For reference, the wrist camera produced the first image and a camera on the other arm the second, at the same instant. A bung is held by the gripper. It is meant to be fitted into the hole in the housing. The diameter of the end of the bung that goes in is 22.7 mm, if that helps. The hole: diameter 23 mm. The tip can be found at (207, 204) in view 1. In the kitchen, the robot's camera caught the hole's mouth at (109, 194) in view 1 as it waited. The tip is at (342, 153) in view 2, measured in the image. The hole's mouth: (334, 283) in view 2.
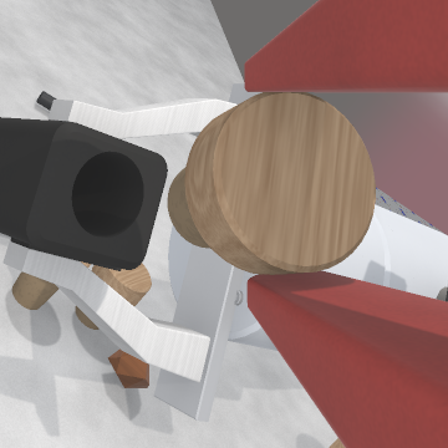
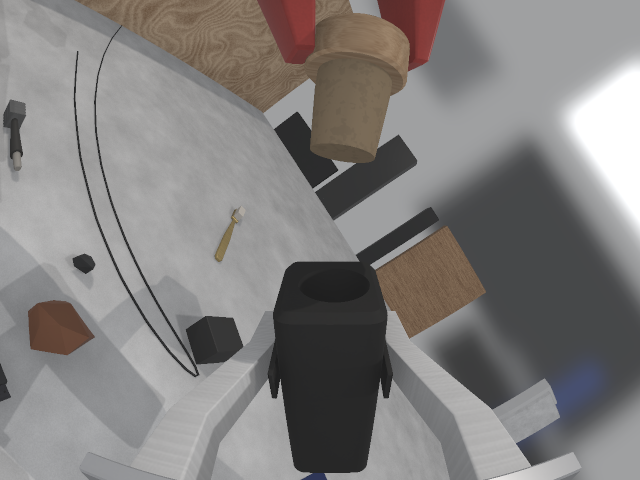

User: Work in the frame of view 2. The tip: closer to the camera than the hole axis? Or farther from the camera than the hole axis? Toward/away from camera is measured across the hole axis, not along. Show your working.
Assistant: View 2: tip at (342, 153), hole at (334, 283)
View 1: tip at (207, 204), hole at (109, 194)
Let g be the gap along the axis, d the offset away from view 2's camera, and s the offset to the right in view 2
s ≈ 2.1 mm
In view 2 it looks 36.5 mm out along the axis: 0.88 g + 0.48 d - 0.01 s = 36.5
In view 1 it looks 21.6 mm out along the axis: 0.55 g - 0.83 d + 0.09 s = 21.6
Solving: g = 40.8 mm, d = 1.3 mm
=> farther
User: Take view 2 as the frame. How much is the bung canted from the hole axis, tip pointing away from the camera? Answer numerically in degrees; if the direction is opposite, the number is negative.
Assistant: -20
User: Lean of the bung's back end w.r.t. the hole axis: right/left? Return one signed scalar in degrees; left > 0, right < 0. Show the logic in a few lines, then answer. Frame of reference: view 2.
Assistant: Tip at (342, 153)
30 mm back along its center line: (356, 65)
If it were straight, that would be at (342, 51)
The difference has a component of 15.4 px right
At about 3.38 px/mm, that's 15.4 / 3.38 = 4.6 mm
Its back end leans asin(4.6 / 30) = 9° that way, so its tip points left
=> -9
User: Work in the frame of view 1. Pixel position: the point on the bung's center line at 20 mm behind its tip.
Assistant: (248, 192)
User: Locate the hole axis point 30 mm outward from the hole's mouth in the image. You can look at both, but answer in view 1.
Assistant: (178, 209)
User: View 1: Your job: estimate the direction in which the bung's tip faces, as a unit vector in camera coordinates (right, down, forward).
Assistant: [-0.32, 0.29, 0.90]
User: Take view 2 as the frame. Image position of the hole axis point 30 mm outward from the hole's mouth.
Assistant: (334, 191)
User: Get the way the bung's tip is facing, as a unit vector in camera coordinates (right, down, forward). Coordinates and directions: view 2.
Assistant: [-0.16, 0.99, 0.00]
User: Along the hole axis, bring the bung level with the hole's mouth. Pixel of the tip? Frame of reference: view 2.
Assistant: (340, 281)
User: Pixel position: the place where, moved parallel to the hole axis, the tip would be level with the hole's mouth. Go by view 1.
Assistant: (107, 185)
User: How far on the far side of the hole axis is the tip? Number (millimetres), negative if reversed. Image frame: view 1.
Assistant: -1.1
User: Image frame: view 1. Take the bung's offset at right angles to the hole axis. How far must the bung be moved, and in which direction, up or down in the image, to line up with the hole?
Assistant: 2.3 mm down
